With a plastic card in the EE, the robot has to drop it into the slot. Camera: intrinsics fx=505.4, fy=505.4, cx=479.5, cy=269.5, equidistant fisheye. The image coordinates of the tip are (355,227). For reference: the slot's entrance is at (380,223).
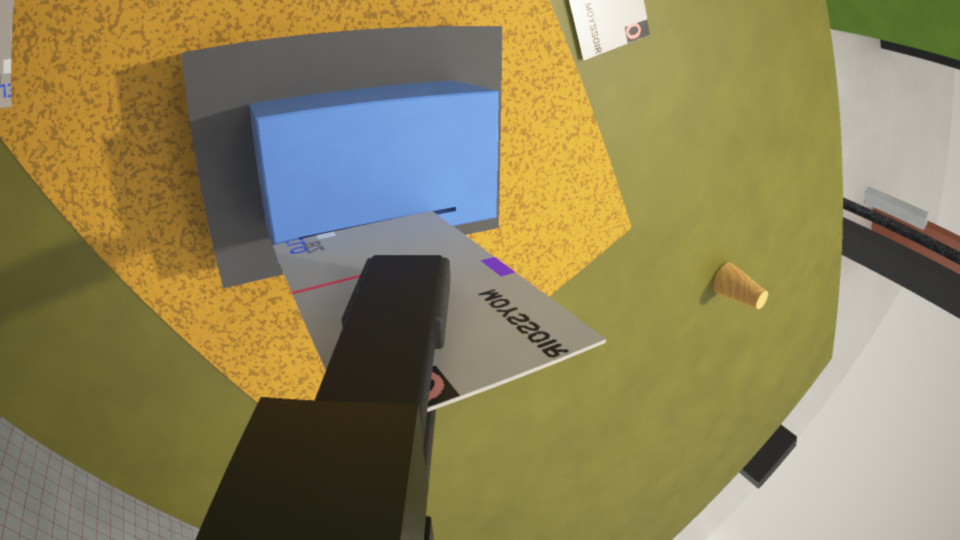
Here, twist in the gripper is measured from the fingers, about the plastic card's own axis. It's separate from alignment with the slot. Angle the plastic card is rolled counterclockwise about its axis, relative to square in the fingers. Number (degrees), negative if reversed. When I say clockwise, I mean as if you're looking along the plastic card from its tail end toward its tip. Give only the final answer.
0.0
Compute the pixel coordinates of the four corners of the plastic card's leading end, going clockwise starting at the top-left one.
(277,244), (428,211), (428,213), (277,246)
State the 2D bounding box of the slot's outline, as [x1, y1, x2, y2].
[299, 206, 454, 242]
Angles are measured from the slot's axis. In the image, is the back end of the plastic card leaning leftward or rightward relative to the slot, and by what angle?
Rightward, 1.9°
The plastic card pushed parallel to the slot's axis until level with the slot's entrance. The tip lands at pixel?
(354,226)
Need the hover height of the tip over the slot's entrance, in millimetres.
1.0 mm
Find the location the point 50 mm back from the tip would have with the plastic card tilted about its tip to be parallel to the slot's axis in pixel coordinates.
(410,301)
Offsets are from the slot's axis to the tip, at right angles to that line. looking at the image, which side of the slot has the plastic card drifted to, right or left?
left
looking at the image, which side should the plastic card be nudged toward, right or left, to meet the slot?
right
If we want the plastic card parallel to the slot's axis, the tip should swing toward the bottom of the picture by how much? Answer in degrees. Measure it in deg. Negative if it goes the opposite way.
-0.4
